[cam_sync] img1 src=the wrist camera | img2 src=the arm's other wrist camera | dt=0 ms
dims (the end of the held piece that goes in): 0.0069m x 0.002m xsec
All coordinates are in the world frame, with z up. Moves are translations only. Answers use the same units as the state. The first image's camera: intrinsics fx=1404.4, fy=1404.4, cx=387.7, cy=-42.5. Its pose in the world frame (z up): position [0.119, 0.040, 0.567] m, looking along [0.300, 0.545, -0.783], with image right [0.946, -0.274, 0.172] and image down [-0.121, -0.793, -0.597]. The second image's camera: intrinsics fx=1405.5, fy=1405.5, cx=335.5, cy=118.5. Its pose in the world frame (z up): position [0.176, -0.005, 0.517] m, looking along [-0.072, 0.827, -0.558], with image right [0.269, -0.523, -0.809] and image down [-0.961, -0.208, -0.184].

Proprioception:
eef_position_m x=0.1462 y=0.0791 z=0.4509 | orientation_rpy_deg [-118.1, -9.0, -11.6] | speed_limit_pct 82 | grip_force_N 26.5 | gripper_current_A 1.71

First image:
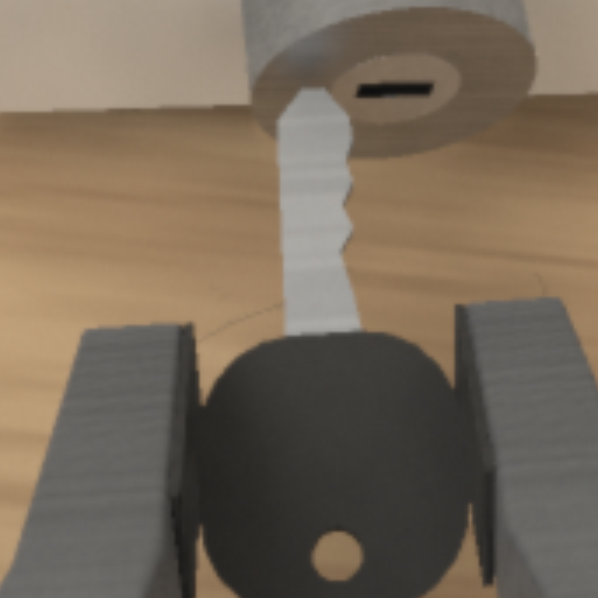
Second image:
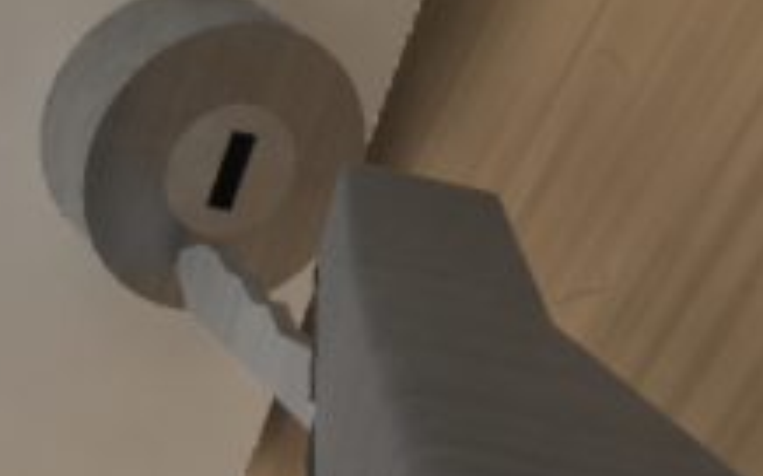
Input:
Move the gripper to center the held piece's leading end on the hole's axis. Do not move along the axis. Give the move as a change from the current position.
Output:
x=0.0084 y=-0.0012 z=-0.0020
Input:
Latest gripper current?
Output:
1.71 A
